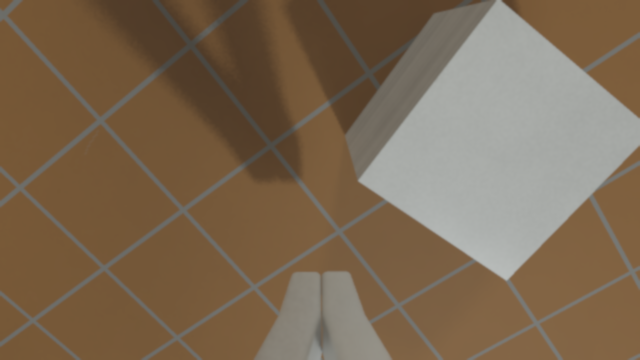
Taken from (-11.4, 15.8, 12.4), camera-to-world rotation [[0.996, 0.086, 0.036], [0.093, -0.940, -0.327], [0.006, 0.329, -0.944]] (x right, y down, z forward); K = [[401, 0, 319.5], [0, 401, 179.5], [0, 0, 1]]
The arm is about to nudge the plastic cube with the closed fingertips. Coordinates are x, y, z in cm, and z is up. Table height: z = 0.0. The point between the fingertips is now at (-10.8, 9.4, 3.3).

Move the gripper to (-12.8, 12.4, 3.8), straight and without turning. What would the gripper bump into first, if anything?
Nothing

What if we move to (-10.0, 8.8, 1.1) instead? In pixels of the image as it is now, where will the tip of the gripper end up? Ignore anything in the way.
(341, 271)

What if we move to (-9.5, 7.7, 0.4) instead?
(351, 289)

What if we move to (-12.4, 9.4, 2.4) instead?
(263, 270)
